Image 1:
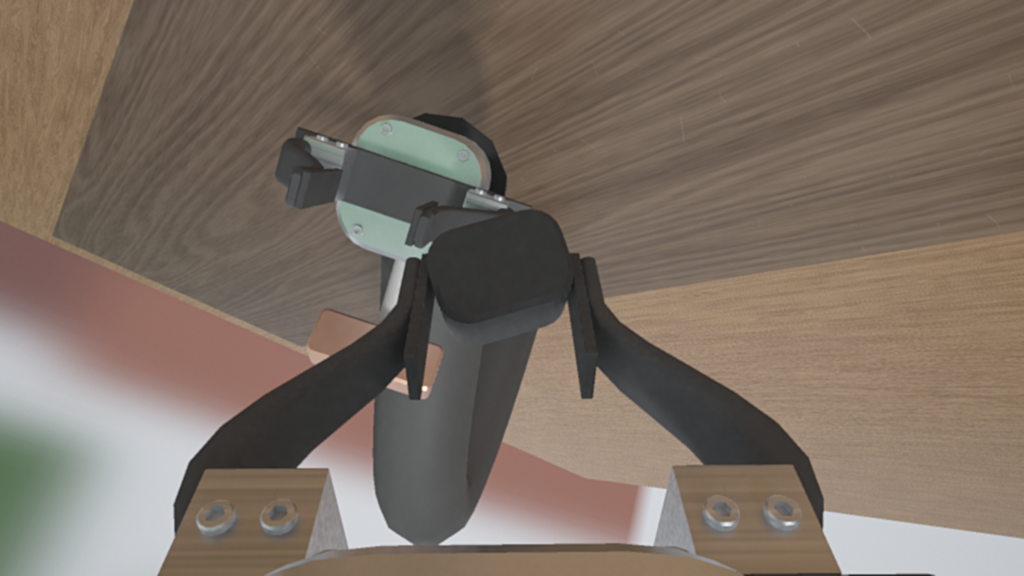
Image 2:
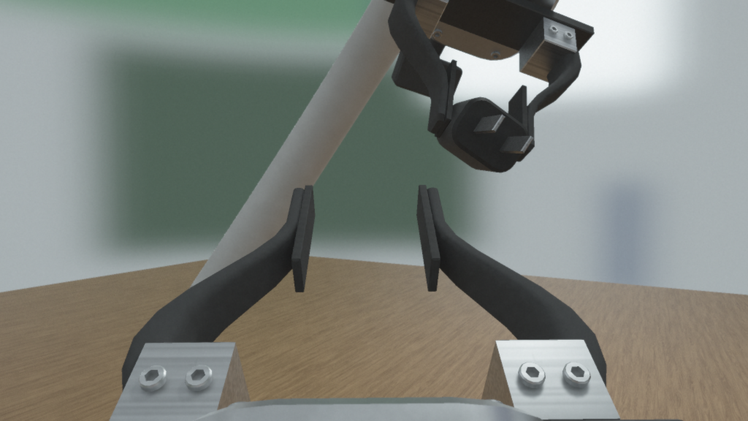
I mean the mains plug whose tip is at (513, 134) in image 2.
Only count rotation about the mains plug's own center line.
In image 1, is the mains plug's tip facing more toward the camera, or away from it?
away
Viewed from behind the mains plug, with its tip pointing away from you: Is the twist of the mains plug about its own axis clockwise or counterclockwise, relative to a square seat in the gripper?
counterclockwise
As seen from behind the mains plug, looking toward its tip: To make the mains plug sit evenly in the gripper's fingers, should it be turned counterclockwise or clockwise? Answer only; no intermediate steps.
clockwise
